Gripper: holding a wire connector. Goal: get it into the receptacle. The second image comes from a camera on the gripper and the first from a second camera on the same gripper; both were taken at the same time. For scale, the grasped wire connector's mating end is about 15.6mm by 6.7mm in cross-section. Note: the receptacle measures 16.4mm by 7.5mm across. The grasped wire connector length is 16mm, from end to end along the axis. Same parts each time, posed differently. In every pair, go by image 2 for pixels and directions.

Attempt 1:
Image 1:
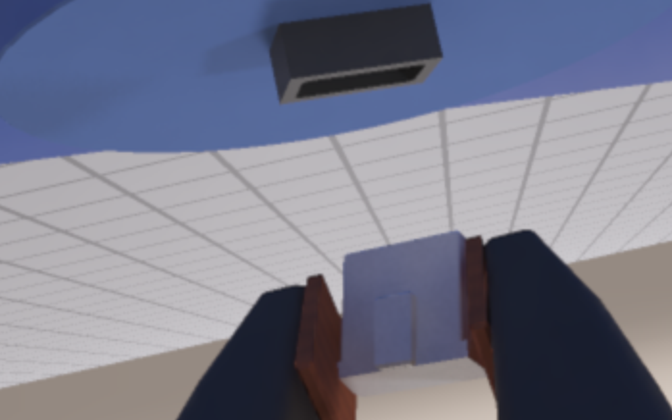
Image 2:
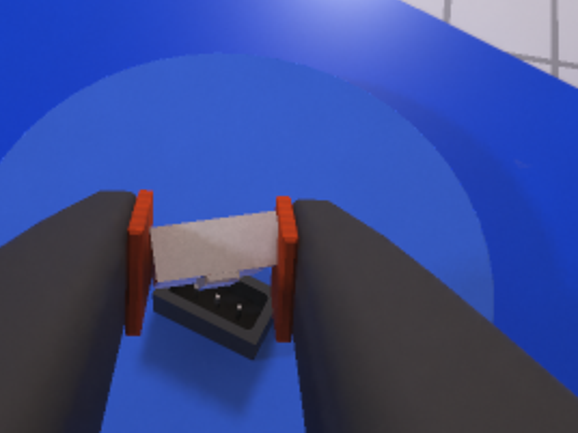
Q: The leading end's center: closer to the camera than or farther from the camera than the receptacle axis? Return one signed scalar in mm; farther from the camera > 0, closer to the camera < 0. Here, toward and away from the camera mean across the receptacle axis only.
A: -6
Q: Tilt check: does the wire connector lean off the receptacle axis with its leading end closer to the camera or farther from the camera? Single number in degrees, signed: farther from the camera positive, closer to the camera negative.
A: +20
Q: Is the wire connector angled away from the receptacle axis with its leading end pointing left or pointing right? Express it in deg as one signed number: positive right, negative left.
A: -8
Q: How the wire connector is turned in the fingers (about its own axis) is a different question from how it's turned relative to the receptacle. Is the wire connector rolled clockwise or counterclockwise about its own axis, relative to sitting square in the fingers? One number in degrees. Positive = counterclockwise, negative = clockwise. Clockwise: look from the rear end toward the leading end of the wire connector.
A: +12
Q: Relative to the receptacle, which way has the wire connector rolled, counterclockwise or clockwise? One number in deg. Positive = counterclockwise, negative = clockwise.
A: +38
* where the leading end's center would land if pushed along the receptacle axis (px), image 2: (200, 323)

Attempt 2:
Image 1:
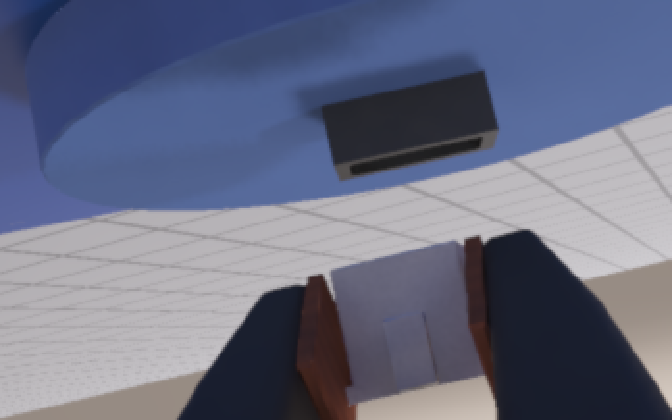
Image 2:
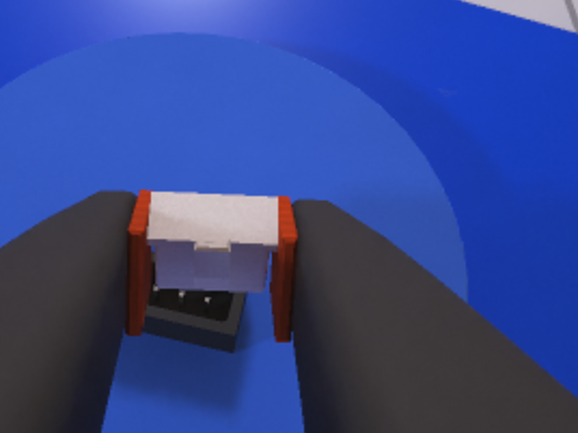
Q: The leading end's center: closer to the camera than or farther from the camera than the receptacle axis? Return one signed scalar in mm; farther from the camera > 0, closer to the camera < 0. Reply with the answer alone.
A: -2
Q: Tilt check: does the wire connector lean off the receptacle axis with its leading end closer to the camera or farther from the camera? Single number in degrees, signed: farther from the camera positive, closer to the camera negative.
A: 0
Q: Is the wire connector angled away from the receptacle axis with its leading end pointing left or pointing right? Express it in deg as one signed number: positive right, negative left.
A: 0
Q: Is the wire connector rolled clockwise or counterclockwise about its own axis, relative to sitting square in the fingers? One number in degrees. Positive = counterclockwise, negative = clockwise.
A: 0
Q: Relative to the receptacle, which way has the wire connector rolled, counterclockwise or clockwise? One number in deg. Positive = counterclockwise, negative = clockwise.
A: +11
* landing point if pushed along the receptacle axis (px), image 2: (209, 303)

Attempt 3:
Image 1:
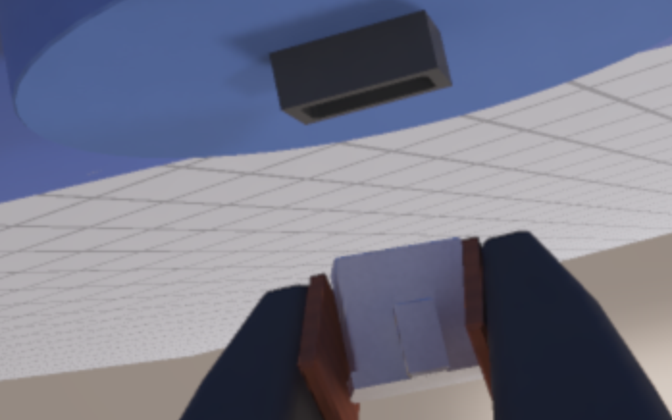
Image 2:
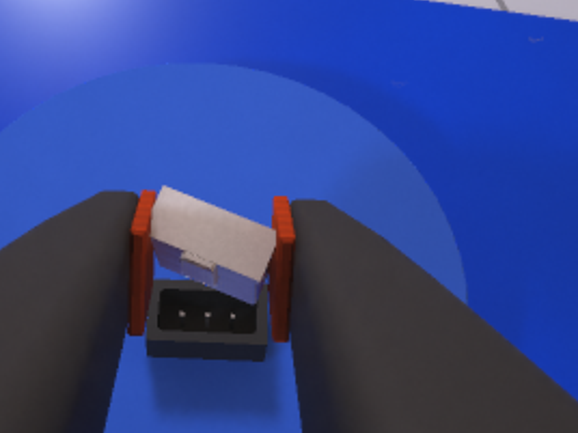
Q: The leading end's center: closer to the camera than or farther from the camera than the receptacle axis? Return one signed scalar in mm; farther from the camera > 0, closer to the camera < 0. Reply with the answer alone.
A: -2
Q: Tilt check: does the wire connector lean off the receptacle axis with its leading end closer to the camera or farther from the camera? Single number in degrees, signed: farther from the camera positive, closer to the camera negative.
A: +12
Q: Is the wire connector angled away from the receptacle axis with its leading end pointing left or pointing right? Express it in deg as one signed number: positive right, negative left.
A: +3
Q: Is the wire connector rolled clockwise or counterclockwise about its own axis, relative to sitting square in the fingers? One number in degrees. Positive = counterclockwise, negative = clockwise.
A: -21
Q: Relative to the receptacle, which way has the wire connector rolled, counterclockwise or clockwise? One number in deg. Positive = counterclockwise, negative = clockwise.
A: -21
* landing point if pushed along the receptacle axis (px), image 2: (211, 320)

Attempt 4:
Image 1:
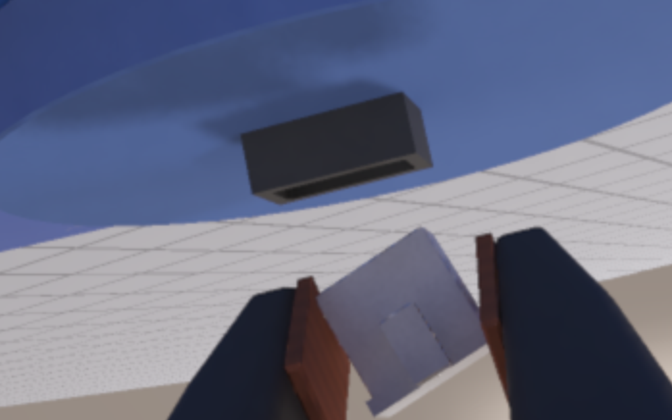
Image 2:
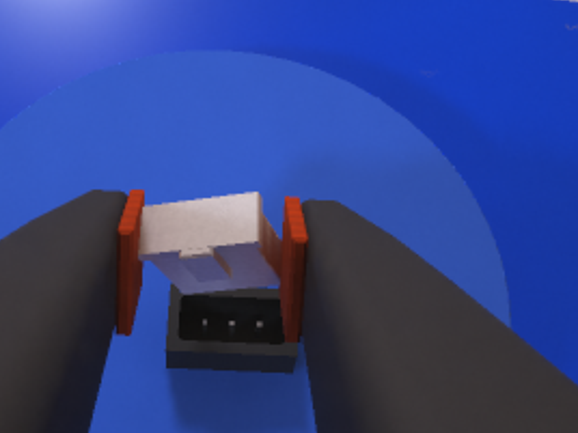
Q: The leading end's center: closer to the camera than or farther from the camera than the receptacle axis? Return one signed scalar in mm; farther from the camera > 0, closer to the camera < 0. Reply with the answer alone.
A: +4
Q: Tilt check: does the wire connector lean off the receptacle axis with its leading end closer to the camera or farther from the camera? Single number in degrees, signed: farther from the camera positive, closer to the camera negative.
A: +5
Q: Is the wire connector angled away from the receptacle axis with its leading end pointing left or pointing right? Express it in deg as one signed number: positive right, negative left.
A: +20
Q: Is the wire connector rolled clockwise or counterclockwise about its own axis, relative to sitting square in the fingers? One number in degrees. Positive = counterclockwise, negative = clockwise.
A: +1
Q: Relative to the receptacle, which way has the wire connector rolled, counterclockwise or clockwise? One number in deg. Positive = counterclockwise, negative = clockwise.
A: 0
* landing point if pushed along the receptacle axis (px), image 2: (229, 297)
